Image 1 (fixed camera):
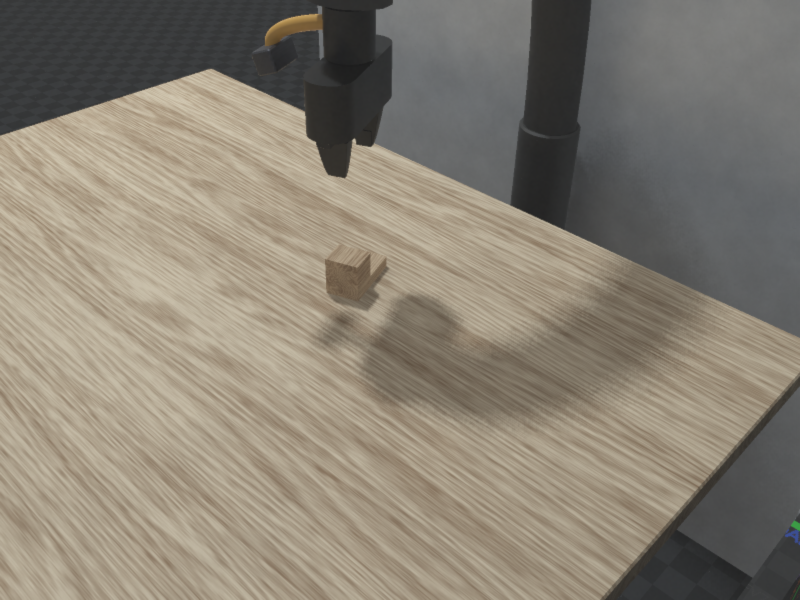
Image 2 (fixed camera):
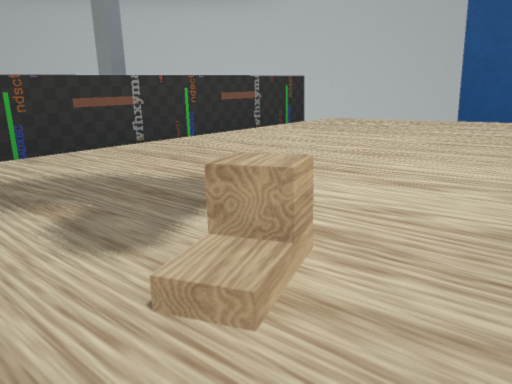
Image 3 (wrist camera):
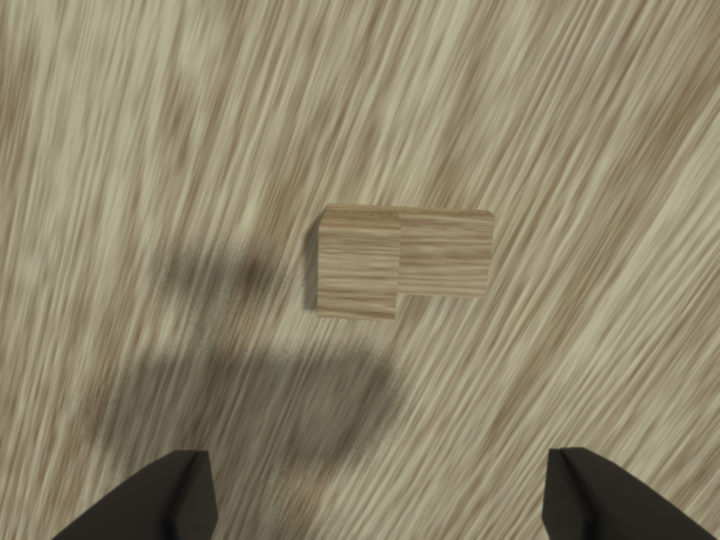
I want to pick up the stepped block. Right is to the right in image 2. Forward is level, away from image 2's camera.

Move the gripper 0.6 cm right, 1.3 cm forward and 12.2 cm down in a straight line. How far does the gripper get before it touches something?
All the way
